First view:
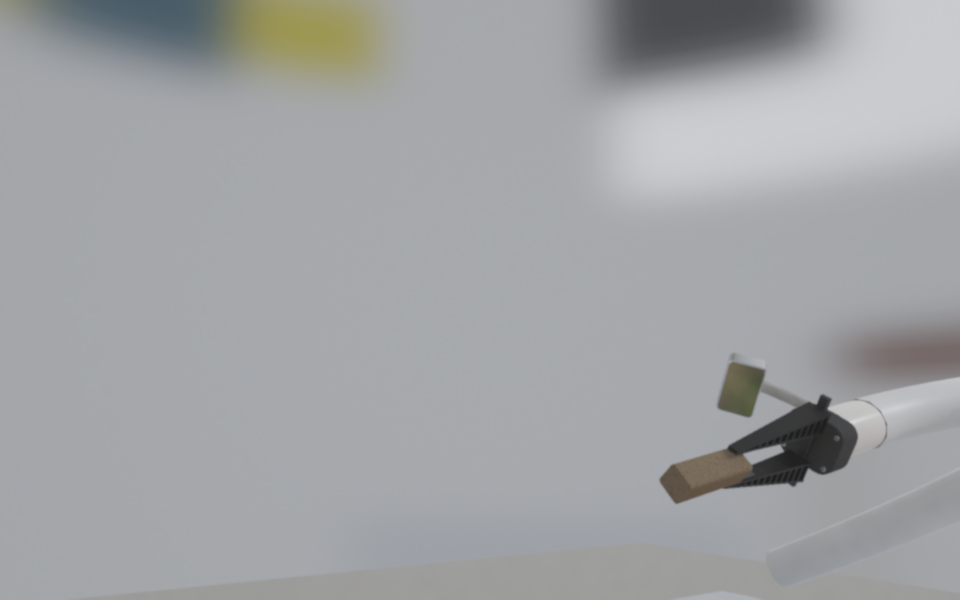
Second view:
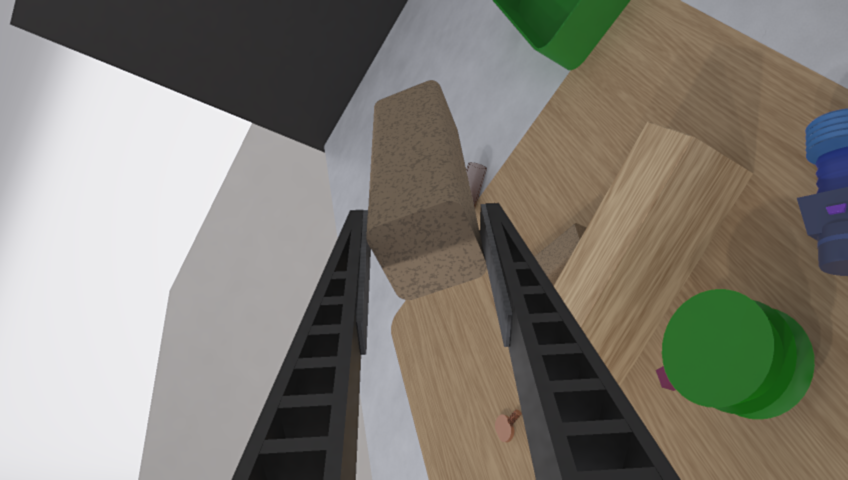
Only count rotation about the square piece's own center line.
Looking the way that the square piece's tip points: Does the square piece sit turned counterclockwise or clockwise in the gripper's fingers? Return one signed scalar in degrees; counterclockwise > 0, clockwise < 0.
20

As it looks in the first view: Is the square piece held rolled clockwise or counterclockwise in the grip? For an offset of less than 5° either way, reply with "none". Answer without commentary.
clockwise

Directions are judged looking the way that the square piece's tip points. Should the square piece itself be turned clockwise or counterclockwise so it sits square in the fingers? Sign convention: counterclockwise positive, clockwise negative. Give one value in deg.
-20
